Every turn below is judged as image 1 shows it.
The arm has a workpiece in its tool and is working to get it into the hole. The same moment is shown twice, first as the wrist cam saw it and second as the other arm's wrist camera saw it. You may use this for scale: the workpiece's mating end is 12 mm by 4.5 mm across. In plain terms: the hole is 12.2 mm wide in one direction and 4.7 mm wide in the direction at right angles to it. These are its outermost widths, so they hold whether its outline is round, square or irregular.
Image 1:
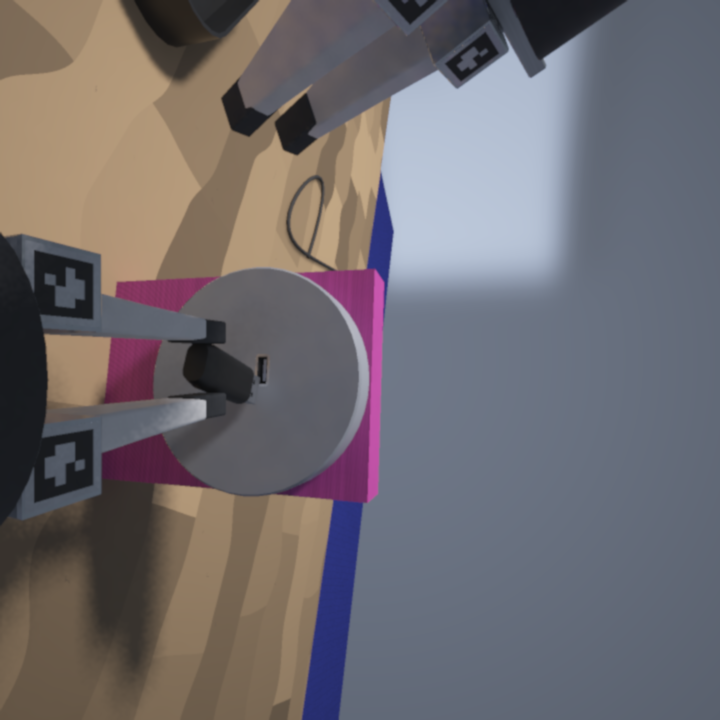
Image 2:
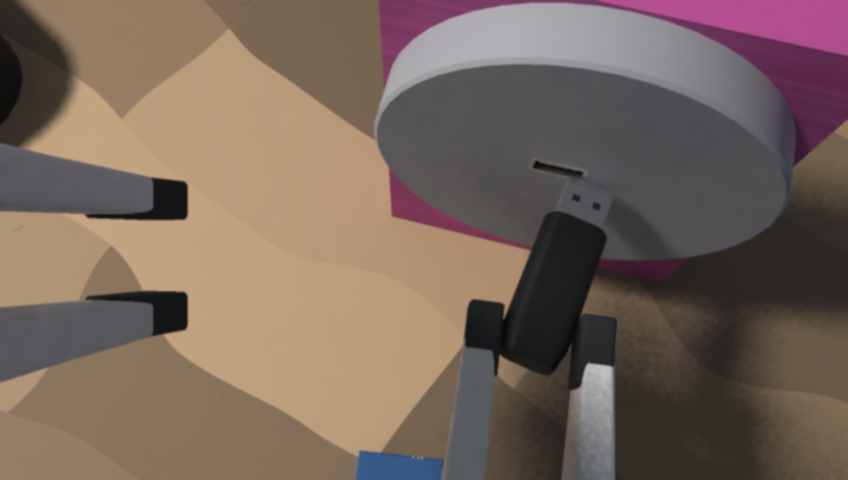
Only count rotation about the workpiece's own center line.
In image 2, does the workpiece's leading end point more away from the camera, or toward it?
away
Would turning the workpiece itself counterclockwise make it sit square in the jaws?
yes
